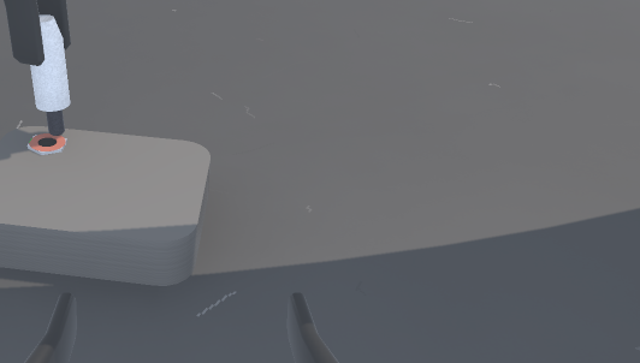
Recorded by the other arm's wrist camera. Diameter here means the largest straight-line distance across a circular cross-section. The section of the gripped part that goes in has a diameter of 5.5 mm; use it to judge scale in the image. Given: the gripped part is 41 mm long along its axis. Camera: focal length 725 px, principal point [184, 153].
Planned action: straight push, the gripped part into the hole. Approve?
No. Swing the gripped part's back end 3.4° right and 2.3° to the near side, pivoting on its tip. Move the gripped part 3.4 mm left and 5.2 mm to the near side. Then push it straight in.
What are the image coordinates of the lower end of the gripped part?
[57, 133]
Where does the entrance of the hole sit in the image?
[47, 142]
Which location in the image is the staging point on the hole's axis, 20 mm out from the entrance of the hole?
[43, 88]
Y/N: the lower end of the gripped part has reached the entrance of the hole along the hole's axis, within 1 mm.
yes
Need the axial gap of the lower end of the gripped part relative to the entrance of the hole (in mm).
0.3
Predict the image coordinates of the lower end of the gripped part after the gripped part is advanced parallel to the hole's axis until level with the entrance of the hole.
[57, 134]
